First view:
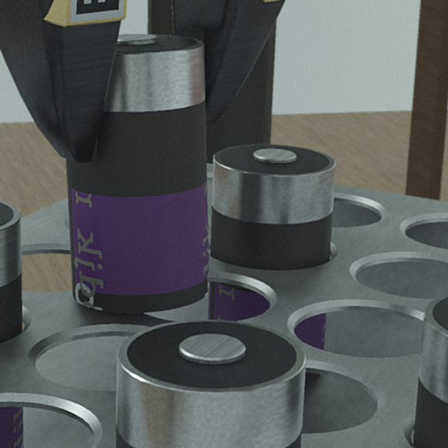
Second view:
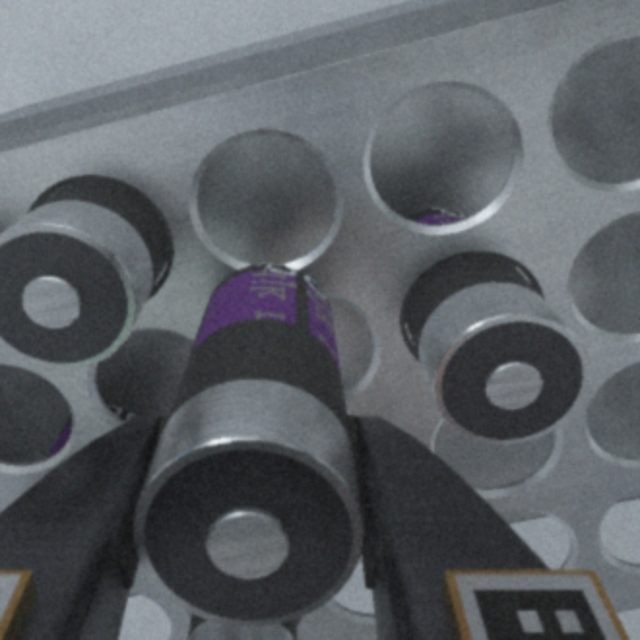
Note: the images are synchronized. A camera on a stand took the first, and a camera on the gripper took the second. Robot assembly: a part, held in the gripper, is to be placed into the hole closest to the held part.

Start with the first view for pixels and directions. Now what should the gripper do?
Swing the part's tail end 3.0° to the right and 2.4° nearer to the camera, pivoting on its tip. Move the part 14.6 mm to the right and 1.6 mm further from the camera. Then slide it straight in.
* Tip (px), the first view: (141, 292)
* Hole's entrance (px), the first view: (201, 295)
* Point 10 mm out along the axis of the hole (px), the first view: (202, 257)
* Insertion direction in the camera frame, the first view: [-0.07, 0.95, 0.30]
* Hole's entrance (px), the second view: (310, 353)
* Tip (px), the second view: (268, 322)
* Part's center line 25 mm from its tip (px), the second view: (262, 382)
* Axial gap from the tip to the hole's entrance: 1.1 mm
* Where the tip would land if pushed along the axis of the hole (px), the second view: (268, 320)
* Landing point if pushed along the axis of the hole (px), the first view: (141, 296)
